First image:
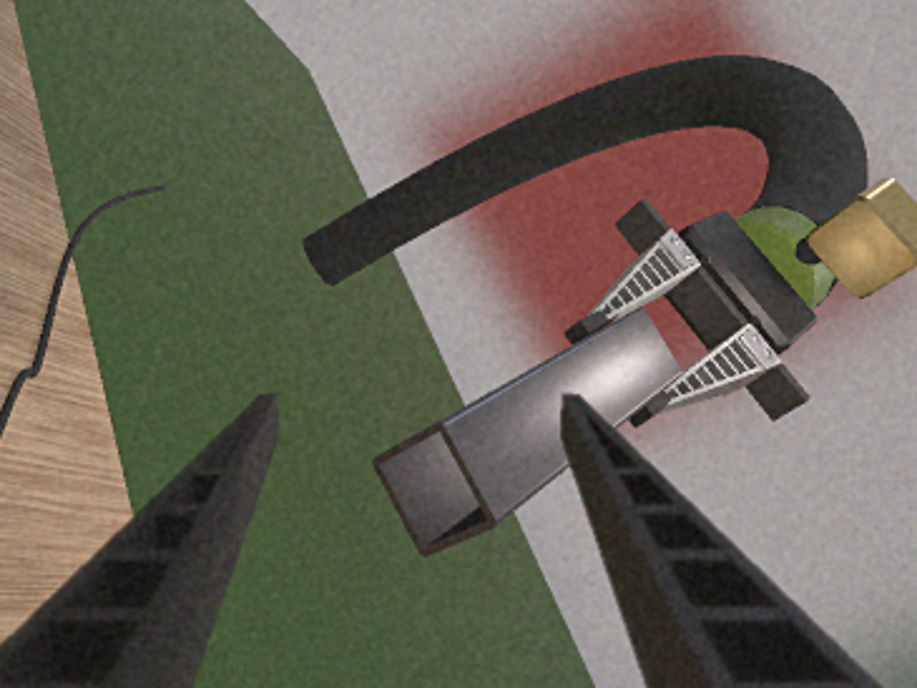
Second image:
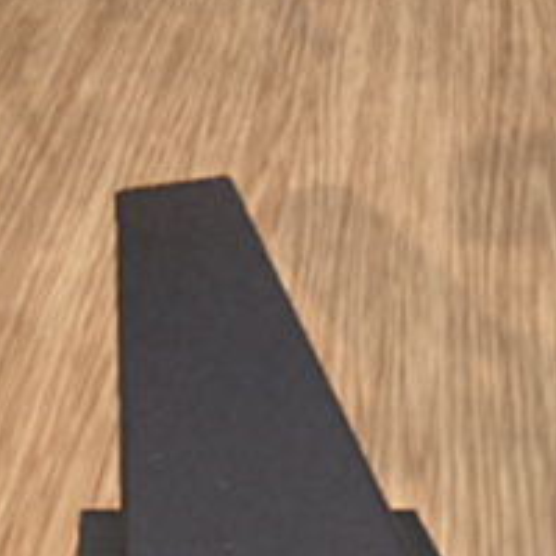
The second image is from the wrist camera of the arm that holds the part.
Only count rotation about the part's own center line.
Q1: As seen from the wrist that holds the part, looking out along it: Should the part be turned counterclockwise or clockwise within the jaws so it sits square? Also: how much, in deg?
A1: Clockwise, 8°
